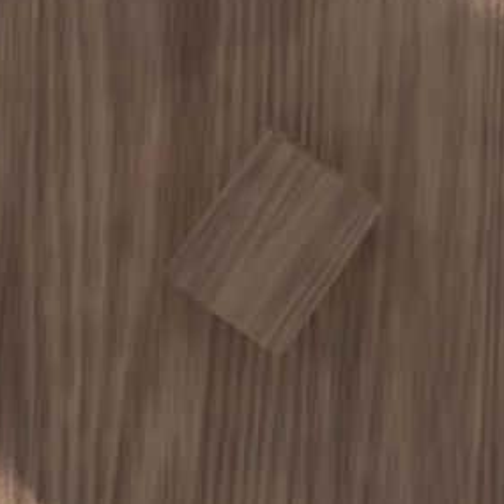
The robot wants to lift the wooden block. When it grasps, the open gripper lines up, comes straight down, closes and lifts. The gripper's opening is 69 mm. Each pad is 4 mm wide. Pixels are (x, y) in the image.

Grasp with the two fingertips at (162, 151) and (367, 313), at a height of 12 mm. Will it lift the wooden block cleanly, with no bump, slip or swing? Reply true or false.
true
